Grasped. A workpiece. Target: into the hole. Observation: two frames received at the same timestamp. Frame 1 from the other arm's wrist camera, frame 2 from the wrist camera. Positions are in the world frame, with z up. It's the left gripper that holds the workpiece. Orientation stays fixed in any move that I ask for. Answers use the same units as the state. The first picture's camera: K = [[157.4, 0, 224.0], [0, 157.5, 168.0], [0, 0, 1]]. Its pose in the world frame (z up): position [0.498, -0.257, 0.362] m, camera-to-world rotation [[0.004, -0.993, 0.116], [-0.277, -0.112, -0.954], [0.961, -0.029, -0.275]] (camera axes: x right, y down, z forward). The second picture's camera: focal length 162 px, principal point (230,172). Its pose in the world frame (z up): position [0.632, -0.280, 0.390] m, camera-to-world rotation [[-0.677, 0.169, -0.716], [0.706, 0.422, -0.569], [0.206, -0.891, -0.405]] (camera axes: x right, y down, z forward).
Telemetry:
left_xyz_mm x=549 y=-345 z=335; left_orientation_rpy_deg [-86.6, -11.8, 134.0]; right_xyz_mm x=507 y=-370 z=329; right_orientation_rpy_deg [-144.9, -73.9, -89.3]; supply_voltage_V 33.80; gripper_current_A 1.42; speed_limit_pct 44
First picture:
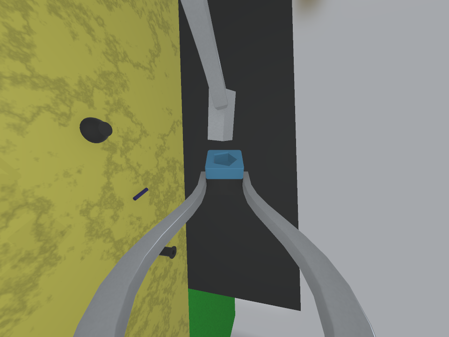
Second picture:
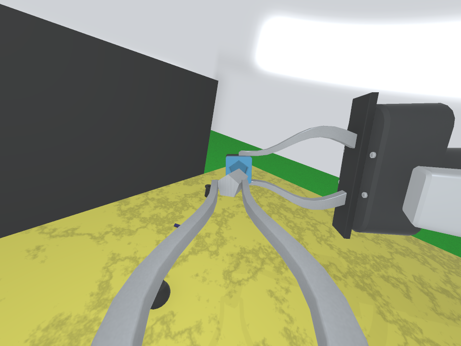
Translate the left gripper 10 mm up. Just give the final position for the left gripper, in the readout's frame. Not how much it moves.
x=549 y=-345 z=345
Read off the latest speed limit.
44%
